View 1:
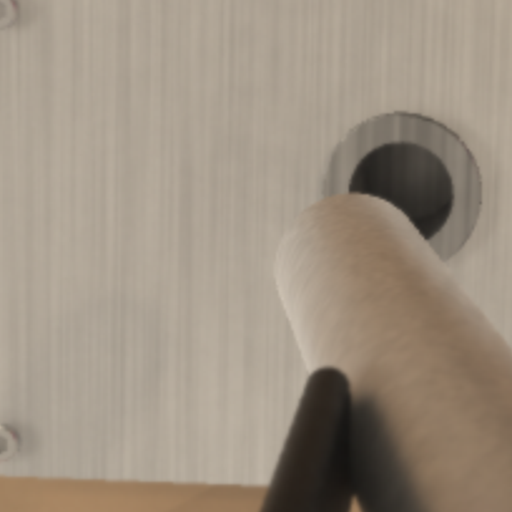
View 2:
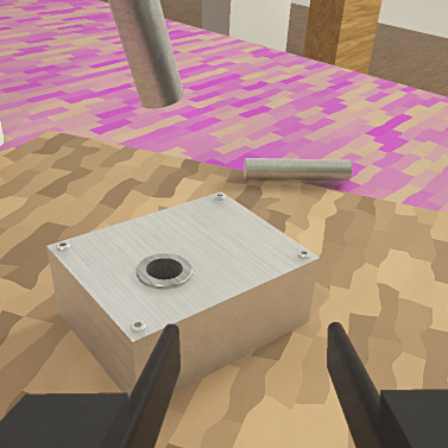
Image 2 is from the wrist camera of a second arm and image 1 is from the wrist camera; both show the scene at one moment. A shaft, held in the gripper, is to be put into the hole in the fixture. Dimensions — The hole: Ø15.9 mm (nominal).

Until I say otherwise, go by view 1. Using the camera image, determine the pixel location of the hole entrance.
(401, 194)
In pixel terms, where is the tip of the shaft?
(350, 267)
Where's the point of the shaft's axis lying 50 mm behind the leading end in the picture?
(449, 442)
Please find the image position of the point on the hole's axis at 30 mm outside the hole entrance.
(388, 217)
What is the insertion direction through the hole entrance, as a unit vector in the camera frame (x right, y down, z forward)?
[0.00, -0.14, 0.99]
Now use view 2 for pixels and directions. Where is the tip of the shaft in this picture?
(162, 99)
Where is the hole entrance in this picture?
(164, 268)
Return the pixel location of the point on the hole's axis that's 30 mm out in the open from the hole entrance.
(162, 208)
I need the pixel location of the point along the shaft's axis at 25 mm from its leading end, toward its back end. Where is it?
(141, 24)
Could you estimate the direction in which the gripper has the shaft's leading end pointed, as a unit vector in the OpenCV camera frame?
[0.17, 0.74, 0.65]
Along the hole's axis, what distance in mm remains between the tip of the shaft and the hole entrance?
73.8 mm
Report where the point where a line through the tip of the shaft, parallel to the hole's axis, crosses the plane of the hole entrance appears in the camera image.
(166, 267)
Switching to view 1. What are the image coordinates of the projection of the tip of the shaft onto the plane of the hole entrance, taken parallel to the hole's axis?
(392, 195)
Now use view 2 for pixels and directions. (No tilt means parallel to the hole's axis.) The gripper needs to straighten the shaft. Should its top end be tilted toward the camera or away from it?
away
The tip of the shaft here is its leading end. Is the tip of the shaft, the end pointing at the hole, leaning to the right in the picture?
Yes
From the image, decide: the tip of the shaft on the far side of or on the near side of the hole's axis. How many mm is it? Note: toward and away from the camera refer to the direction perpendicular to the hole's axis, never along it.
far side, 0.9 mm
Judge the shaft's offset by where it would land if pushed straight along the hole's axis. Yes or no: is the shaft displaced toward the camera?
No
